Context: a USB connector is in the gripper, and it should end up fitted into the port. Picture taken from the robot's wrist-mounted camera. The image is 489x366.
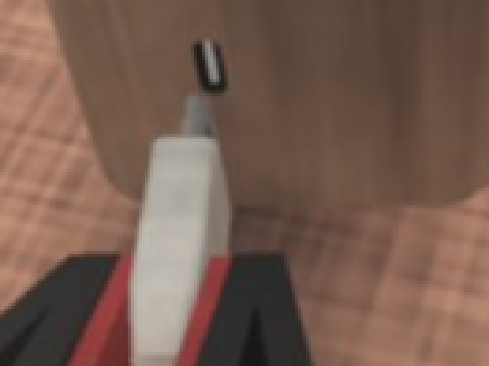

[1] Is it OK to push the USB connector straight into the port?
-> Yes. It's lined up and straight, so slide it straight in.

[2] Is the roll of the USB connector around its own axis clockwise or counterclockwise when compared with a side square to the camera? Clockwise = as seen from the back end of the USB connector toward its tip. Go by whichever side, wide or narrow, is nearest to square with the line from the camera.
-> Counterclockwise

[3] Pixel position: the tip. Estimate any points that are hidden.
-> [202, 118]

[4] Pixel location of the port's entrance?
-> [210, 67]

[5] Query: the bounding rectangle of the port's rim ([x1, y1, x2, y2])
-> [192, 40, 227, 93]

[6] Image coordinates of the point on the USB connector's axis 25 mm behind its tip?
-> [170, 343]

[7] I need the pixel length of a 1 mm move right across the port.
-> 9.7

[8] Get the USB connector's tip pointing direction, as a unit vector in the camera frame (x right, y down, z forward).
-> [0.01, -0.75, 0.66]

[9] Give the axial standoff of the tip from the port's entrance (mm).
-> 6.5 mm

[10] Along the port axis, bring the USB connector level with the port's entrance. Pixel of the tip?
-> [209, 68]

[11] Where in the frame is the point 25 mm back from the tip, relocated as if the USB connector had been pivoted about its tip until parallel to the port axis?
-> [170, 343]

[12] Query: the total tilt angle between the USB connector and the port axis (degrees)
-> 0 degrees

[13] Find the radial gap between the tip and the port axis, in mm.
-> 0.2 mm
